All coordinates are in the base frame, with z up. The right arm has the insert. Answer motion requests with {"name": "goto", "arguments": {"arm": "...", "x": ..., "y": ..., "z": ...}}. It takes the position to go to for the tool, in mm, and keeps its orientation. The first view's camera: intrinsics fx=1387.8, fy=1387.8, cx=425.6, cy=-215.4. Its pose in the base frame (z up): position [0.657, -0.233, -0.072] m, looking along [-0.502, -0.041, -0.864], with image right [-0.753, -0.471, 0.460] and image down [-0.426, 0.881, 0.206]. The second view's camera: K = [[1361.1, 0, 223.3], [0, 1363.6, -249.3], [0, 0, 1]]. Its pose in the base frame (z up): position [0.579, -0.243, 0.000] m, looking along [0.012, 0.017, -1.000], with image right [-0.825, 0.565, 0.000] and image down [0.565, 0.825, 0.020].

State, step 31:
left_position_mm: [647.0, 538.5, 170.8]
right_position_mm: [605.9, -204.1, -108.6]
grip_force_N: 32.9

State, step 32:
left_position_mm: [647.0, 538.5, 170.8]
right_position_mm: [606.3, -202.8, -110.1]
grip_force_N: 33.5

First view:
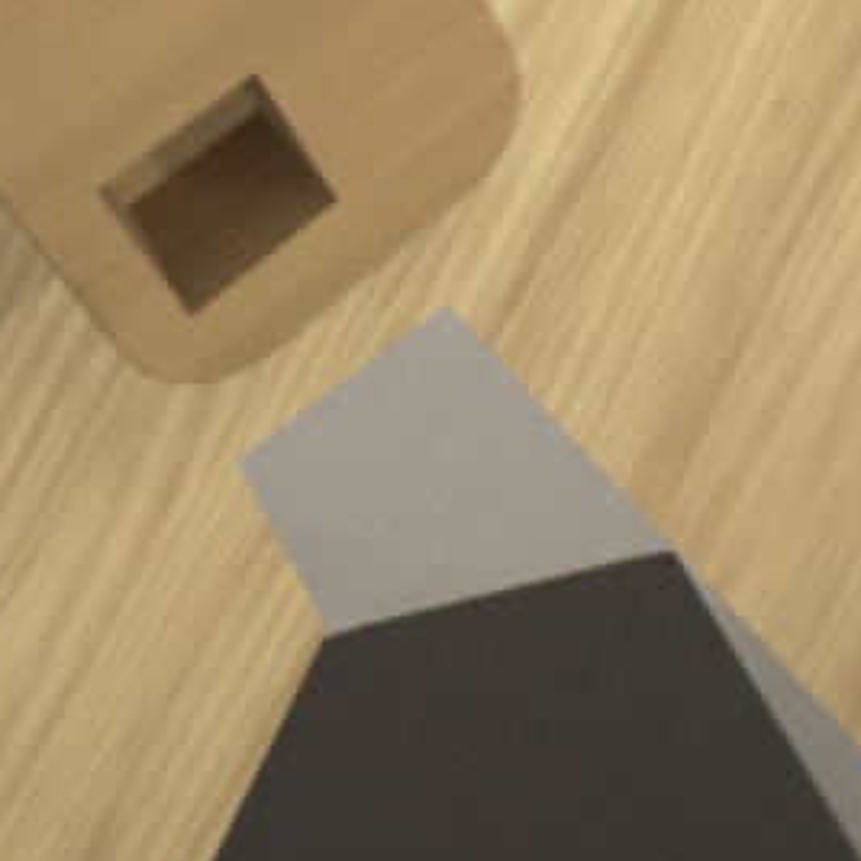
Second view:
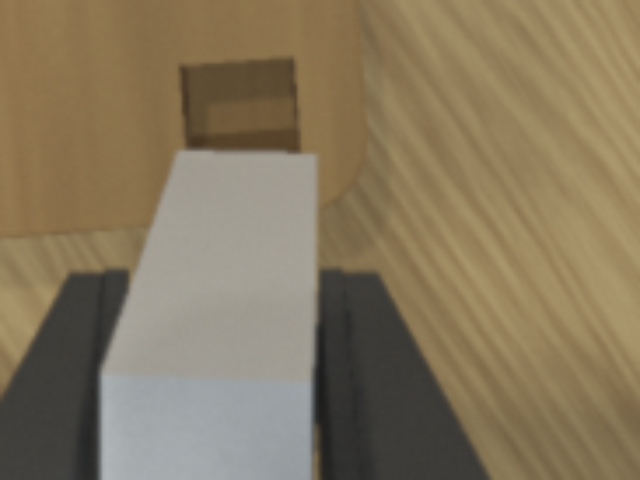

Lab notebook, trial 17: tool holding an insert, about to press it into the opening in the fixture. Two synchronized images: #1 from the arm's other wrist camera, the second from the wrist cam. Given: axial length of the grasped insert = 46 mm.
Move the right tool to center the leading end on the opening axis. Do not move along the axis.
{"name": "goto", "arguments": {"arm": "right", "x": 605.9, "y": -203.8, "z": -110.1}}
